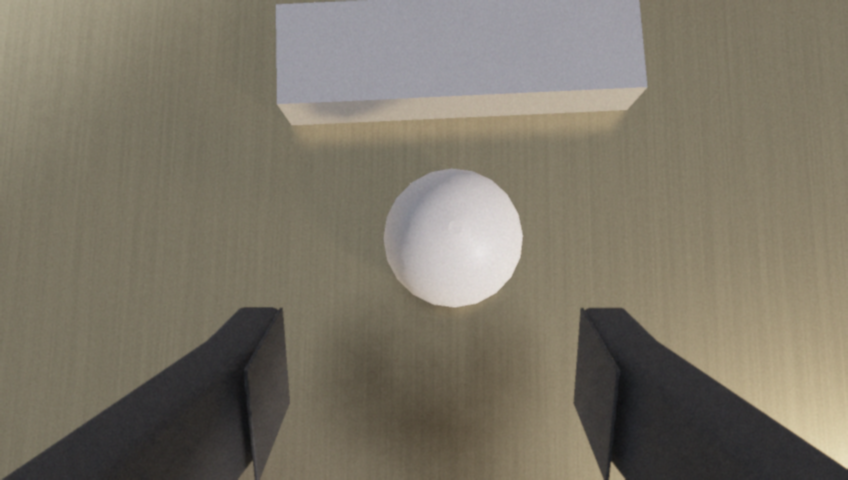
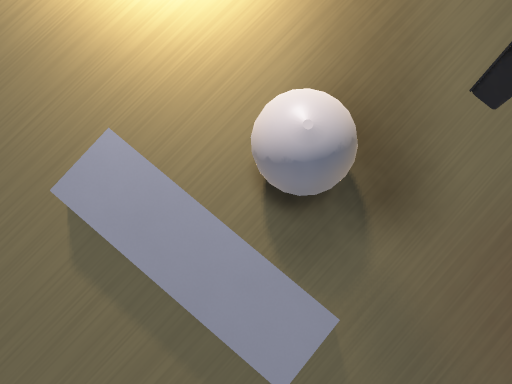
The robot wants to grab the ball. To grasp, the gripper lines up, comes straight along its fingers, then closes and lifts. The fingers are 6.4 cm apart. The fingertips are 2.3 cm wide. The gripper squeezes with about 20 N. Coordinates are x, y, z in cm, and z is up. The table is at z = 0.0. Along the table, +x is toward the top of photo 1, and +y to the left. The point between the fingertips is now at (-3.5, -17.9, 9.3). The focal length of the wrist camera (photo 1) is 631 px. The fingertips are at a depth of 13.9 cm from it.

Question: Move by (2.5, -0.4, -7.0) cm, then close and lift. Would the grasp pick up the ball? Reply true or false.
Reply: true

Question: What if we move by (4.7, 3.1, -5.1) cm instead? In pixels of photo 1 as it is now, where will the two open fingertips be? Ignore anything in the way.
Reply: (230, 193) and (435, 193)

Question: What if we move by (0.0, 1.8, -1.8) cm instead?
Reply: (230, 352) and (486, 352)

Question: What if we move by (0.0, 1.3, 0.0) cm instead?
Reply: (226, 356) and (515, 356)

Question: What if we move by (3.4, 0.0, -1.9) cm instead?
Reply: (306, 219) and (555, 219)

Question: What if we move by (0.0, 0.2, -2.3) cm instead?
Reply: (299, 351) and (547, 352)

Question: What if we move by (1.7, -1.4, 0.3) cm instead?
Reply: (349, 280) and (641, 280)

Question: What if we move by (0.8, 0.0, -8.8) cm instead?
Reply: (342, 323) and (520, 323)
